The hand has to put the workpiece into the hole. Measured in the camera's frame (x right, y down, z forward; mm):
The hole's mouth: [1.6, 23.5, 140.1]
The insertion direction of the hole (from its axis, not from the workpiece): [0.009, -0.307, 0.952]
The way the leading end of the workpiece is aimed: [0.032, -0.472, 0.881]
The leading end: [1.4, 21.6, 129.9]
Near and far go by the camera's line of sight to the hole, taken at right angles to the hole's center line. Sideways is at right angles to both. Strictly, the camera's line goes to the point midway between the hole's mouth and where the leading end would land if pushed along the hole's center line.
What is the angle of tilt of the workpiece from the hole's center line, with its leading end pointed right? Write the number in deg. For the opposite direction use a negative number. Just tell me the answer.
1
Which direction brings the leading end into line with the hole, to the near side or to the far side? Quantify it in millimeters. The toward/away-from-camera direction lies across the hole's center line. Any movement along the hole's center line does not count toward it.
4.9 mm to the far side
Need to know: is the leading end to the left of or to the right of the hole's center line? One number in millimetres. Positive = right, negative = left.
0.0
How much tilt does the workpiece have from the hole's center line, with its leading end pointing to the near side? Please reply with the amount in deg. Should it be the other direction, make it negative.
10
